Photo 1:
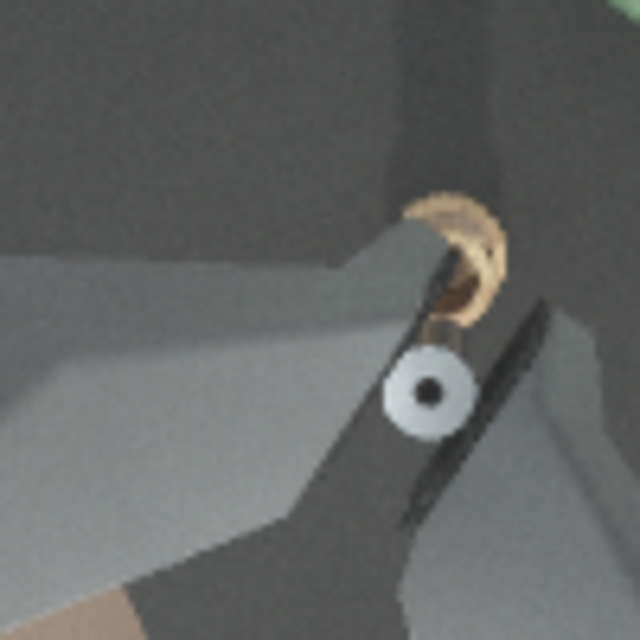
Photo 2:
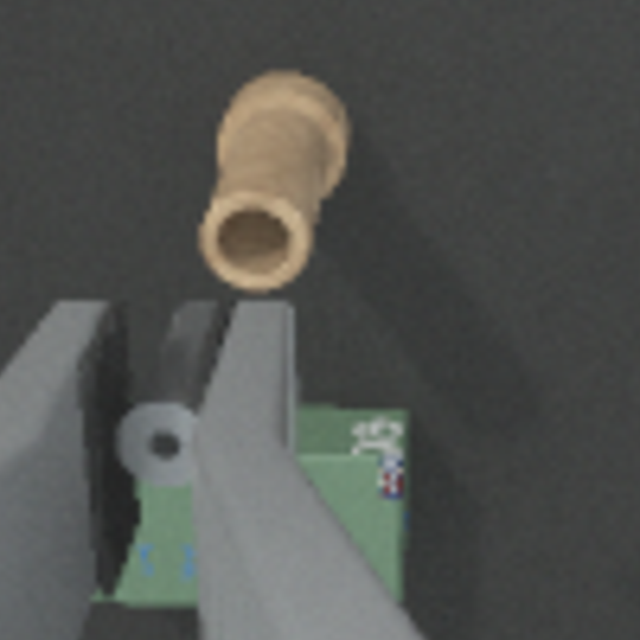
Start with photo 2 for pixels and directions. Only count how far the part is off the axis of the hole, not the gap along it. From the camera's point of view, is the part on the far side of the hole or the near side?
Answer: The near side
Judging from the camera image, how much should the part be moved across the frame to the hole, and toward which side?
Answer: 2.6 mm toward the right
